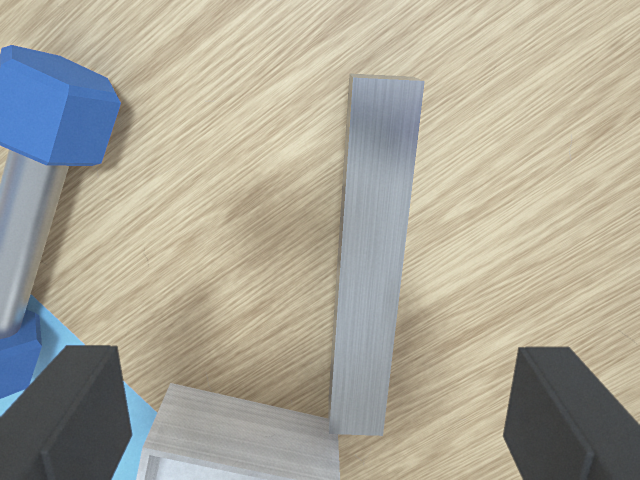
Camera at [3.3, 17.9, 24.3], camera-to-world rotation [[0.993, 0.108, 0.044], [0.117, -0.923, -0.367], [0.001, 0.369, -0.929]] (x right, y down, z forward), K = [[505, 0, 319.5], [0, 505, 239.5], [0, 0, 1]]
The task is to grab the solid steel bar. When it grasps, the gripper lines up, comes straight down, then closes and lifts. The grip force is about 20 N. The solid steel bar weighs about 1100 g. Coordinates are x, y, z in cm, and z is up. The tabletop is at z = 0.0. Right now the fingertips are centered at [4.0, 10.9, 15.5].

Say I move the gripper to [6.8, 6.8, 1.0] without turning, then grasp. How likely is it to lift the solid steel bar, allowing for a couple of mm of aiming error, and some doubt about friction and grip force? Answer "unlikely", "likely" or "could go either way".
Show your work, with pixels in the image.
Open fingertips: [283, 279] and [443, 280]
Their height above the table: 1.0 cm
Way in: clear.
The fingers overlap it by 1.7 cm from their tips.
Width at the pads: 3.0 cm
Once gripped, the pads press on it head-on.
Weight: about 1100 g
Center of mass: [367, 270], 0.7 cm horizontally from the middle of where it's gripped
The pads can hold that.
Answer: likely
